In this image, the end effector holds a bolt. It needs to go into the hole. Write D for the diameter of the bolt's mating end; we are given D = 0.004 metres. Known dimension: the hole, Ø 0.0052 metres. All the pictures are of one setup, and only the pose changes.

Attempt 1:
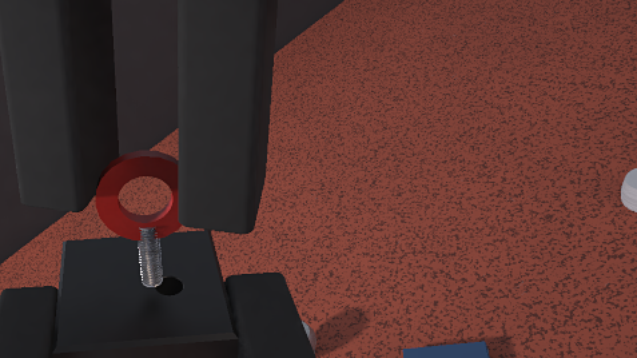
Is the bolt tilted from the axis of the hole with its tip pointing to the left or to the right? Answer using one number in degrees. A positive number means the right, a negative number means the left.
+1

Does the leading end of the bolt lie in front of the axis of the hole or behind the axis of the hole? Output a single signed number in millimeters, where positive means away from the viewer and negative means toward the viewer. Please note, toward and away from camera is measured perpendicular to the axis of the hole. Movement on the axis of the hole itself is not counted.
-1.3
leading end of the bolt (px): (152, 280)
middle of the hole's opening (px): (169, 285)
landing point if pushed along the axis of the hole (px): (153, 290)
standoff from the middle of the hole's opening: 2.4 mm

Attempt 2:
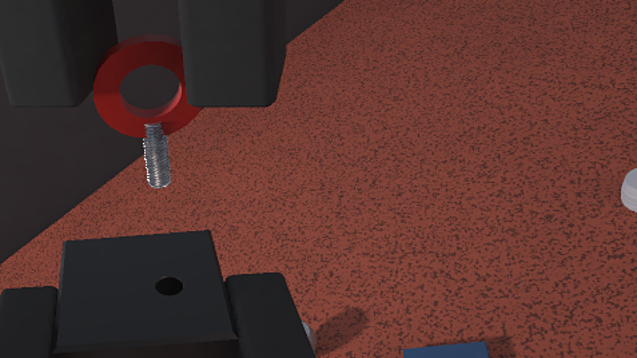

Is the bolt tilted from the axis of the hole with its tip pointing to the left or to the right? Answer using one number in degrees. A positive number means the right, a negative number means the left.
+2

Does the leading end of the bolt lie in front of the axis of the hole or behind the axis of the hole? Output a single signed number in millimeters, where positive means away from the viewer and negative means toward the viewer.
-1.0
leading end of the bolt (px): (159, 181)
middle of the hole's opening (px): (169, 285)
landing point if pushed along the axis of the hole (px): (165, 289)
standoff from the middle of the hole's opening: 23.8 mm
